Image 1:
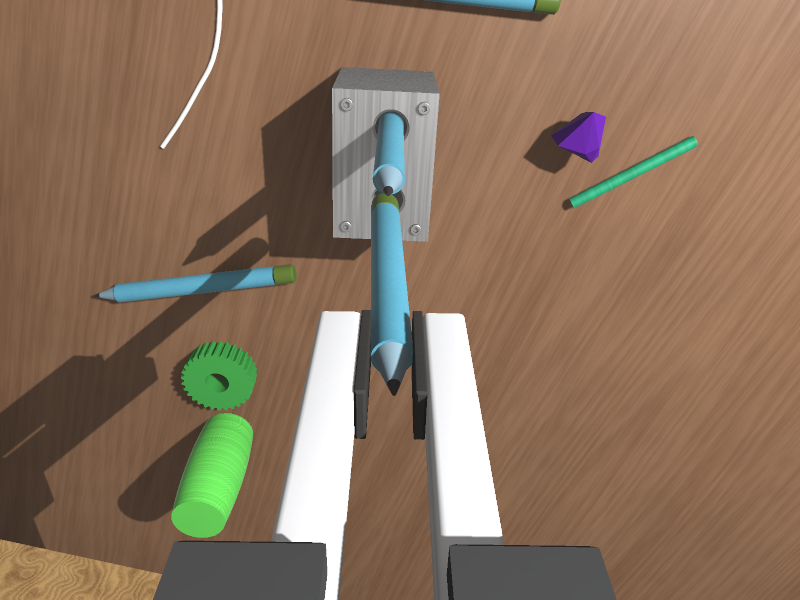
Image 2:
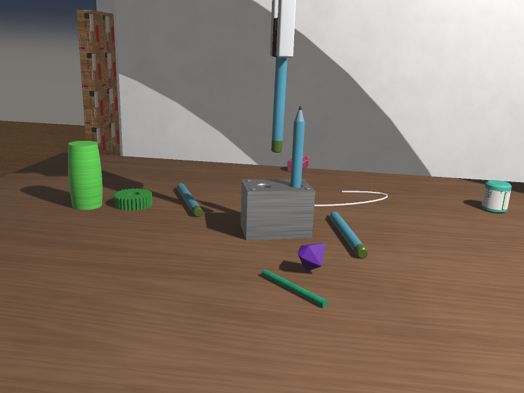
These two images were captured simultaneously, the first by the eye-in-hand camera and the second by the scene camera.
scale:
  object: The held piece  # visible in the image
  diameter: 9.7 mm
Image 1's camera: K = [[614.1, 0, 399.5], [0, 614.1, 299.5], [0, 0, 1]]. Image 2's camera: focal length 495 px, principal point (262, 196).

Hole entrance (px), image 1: (387, 200)
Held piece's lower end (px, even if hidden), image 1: (384, 204)
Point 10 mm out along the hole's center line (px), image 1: (387, 209)
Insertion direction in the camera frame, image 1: [0.00, -0.50, 0.86]
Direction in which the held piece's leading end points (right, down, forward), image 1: [-0.04, -0.50, 0.86]
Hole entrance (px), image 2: (263, 185)
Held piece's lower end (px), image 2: (276, 151)
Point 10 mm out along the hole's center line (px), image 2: (264, 175)
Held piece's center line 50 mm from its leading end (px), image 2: (279, 94)
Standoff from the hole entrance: 31.3 mm
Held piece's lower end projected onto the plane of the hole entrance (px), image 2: (275, 185)
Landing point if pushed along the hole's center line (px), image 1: (386, 175)
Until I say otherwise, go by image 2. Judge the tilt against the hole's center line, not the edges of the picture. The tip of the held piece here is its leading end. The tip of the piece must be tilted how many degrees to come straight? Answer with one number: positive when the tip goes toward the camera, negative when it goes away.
+2.1°
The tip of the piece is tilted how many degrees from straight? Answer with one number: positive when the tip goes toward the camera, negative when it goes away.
-2.1°
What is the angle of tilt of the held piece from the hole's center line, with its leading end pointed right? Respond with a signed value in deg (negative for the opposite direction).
-0.5
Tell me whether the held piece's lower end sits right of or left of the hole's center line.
Right
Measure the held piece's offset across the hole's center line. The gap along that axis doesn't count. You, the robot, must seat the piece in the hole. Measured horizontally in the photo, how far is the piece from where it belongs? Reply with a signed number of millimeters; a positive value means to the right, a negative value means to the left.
+10.0 mm
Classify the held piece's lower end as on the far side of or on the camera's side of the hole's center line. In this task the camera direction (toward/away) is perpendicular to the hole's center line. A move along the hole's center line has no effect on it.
Far side
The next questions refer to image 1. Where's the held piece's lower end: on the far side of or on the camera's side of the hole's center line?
Camera's side
